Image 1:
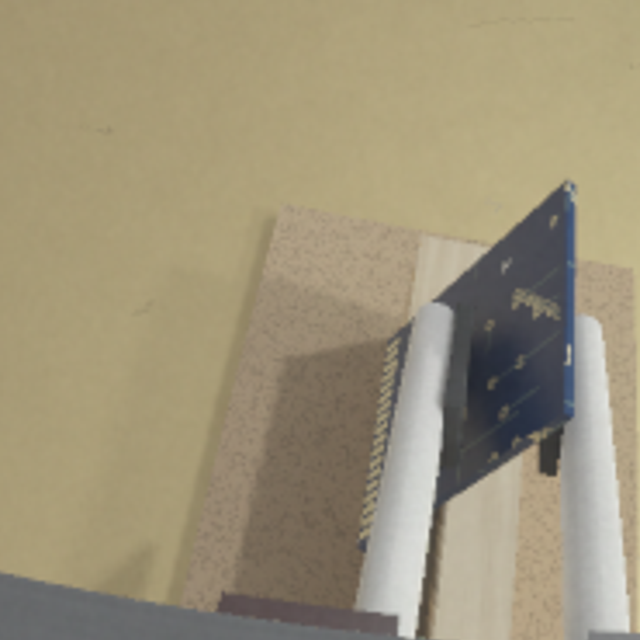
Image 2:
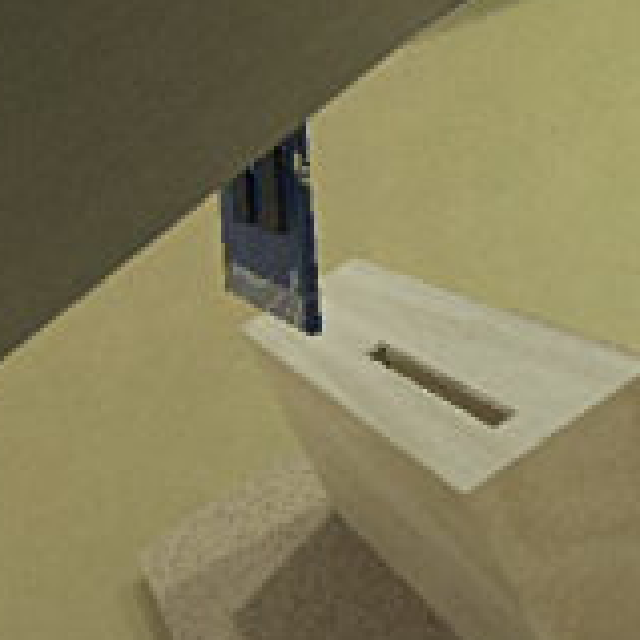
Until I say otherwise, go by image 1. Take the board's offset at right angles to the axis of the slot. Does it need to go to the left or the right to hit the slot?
right
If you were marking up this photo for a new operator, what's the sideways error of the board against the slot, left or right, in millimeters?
Left, 12.7 mm
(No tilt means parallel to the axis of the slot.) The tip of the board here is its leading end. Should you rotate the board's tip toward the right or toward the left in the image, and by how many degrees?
Toward the right, 24°
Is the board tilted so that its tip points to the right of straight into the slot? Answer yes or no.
no
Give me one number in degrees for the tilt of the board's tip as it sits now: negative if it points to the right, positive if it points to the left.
+24°
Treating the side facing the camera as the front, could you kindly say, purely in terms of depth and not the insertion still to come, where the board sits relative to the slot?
Behind it
